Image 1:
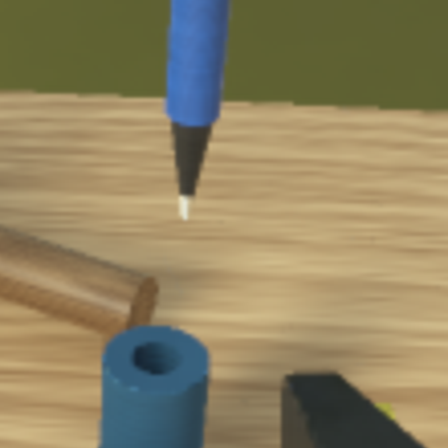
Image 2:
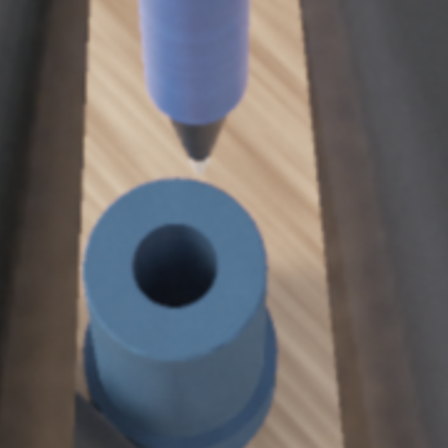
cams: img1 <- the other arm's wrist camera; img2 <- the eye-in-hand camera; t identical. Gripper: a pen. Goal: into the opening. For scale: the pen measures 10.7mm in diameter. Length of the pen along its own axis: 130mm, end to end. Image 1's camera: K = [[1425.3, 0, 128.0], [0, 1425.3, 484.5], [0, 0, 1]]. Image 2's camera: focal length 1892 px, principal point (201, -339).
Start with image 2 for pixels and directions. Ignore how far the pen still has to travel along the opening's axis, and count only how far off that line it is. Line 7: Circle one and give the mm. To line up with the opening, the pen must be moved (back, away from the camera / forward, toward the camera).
Back, away from the camera, 2.5 mm

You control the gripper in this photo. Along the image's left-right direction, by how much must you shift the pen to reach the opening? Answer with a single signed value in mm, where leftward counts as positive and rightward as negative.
+3.5 mm

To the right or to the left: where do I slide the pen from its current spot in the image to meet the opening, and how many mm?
To the left, 3.5 mm

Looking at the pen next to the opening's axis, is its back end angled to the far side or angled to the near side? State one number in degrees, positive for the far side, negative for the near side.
0

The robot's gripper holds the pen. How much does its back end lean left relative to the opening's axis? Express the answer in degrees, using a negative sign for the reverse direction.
0
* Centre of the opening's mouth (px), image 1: (156, 357)
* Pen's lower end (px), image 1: (185, 218)
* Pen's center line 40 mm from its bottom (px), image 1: (198, 38)
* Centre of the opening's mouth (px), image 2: (175, 265)
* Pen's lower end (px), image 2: (199, 170)
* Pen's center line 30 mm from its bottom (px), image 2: (196, 53)
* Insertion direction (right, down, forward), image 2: [0.01, 0.61, 0.79]
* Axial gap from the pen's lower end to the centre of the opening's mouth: 0.0368 m
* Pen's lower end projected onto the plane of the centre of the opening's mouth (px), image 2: (202, 282)
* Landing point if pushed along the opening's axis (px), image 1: (175, 355)

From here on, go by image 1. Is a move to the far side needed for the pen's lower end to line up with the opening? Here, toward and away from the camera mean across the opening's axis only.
No

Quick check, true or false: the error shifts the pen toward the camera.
False
